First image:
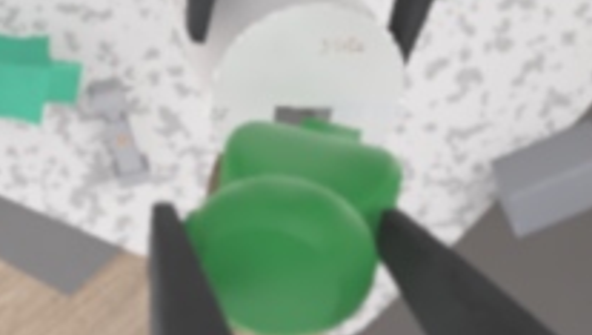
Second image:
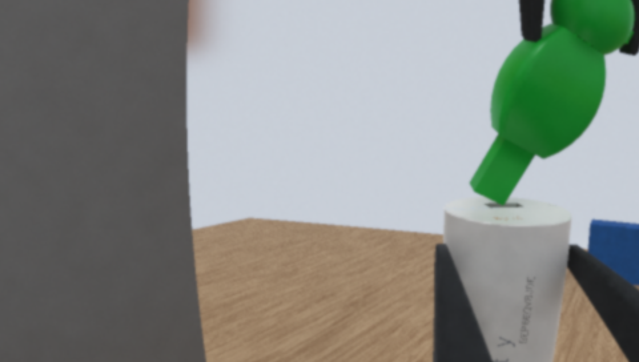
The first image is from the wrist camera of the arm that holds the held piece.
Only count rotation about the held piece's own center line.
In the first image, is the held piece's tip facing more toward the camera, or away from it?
away
